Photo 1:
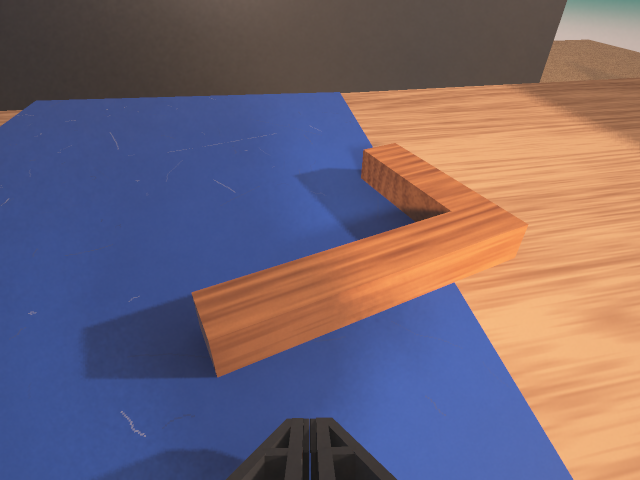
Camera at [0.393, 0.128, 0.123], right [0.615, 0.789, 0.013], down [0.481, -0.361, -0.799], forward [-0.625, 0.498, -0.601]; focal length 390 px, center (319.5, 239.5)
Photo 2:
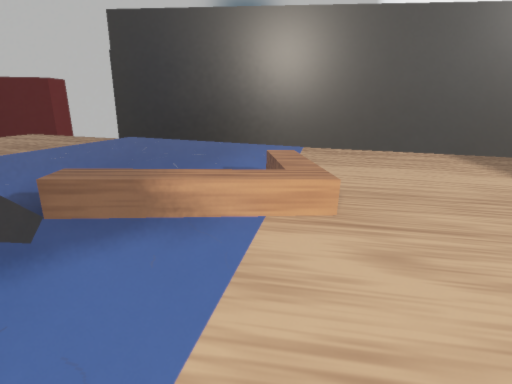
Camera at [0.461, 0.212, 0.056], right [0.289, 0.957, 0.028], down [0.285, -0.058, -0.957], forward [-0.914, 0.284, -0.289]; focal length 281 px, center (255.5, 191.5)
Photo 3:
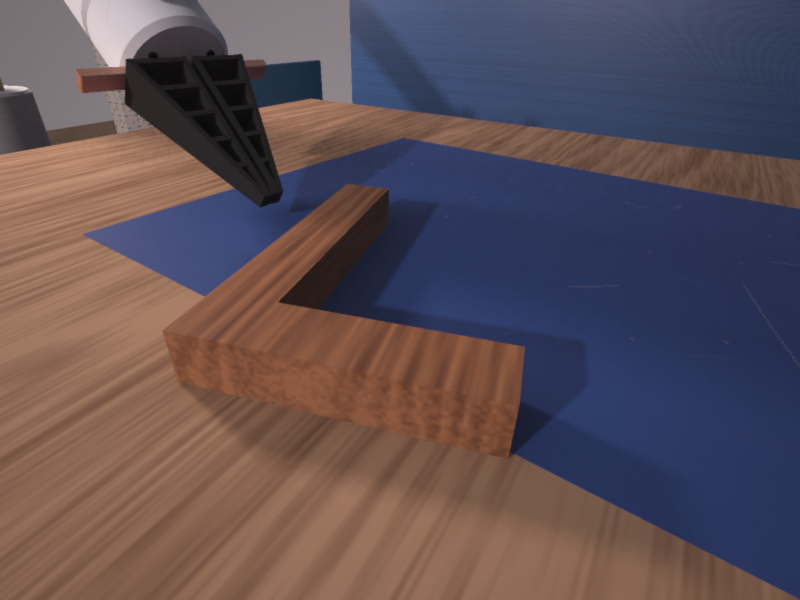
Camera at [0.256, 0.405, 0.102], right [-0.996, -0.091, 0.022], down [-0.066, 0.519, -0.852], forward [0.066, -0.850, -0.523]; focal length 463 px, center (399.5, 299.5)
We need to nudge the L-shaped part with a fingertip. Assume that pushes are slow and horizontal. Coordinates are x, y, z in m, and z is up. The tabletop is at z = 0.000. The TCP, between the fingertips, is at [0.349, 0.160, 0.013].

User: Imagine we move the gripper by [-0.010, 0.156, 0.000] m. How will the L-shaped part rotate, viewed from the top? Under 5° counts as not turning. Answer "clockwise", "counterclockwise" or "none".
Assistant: none

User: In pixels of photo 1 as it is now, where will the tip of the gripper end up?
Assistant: [548, 227]
